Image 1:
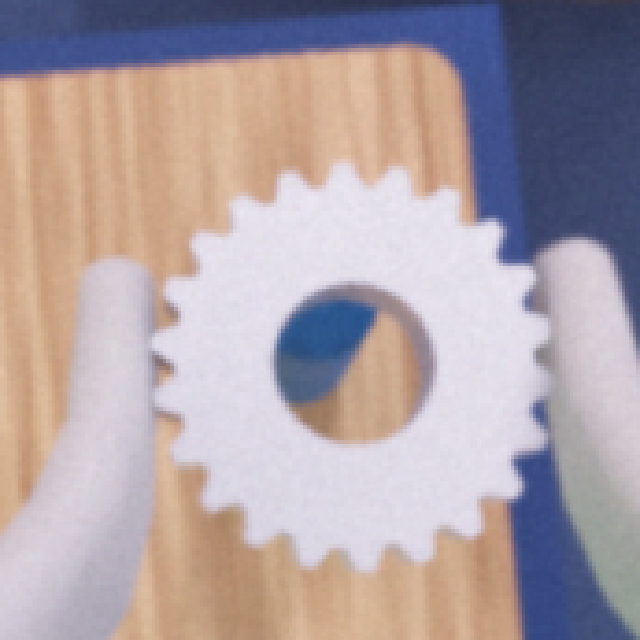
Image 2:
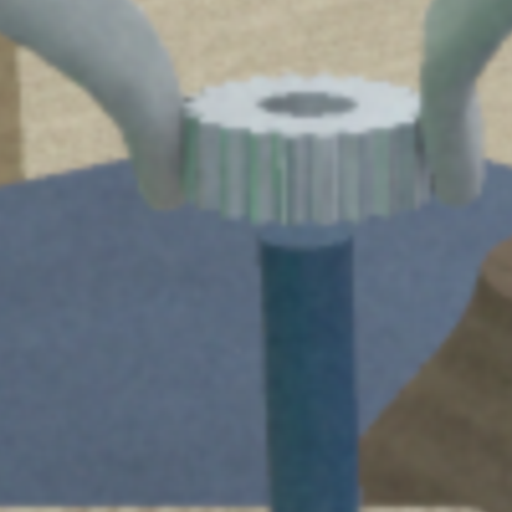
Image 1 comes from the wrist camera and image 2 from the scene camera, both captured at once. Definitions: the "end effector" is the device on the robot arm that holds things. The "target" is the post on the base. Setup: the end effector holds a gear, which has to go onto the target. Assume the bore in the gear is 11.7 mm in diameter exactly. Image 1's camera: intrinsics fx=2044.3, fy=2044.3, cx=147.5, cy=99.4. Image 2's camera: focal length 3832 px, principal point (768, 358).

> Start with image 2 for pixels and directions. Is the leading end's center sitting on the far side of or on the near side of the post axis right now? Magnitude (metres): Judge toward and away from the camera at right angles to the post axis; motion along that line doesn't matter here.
0.0076 m to the near side
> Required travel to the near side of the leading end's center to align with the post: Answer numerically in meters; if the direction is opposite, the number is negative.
-0.0076
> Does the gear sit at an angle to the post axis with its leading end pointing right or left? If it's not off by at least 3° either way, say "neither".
neither
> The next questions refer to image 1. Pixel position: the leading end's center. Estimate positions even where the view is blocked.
(342, 376)
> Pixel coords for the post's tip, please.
(313, 292)
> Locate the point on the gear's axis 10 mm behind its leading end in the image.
(353, 363)
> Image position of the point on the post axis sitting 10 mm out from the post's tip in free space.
(318, 275)
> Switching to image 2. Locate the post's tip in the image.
(305, 235)
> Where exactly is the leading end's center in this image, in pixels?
(308, 191)
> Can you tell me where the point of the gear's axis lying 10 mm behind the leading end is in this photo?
(307, 107)
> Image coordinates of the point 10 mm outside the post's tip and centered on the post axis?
(302, 153)
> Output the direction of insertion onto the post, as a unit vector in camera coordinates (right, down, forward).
[-0.01, 0.95, 0.30]
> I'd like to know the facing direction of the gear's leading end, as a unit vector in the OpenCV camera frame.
[-0.03, 0.95, 0.30]
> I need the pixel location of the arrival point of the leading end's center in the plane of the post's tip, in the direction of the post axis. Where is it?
(310, 252)
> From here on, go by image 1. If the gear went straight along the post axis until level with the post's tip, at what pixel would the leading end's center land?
(338, 384)
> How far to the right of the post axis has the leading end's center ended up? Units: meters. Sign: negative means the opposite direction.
0.0019
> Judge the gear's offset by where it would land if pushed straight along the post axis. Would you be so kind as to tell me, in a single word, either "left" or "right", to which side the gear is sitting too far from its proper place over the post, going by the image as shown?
right
